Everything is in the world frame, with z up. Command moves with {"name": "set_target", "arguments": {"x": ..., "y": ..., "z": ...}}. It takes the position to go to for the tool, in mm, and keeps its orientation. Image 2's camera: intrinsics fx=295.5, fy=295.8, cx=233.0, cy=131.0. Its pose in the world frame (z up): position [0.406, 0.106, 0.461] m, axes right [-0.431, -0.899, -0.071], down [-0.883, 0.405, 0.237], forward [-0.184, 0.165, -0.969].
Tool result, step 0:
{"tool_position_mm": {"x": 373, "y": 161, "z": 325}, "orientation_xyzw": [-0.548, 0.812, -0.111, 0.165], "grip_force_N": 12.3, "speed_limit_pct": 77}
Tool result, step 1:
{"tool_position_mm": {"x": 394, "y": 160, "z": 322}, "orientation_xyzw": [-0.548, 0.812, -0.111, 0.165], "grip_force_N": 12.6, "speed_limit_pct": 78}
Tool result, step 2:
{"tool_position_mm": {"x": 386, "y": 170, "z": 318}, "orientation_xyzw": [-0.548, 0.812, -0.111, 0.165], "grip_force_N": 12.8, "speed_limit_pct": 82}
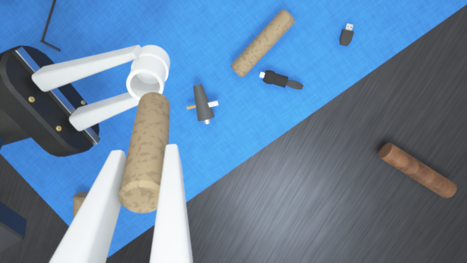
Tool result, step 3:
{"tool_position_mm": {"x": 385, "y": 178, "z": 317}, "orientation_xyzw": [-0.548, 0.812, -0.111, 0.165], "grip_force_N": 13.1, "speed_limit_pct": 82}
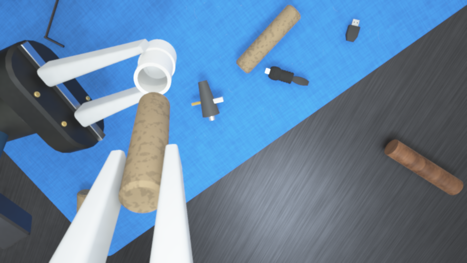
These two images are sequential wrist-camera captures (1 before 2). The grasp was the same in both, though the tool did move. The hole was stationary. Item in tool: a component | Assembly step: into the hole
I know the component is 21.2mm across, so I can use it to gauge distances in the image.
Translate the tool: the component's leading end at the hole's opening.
{"name": "set_target", "arguments": {"x": 402, "y": 179, "z": 295}}
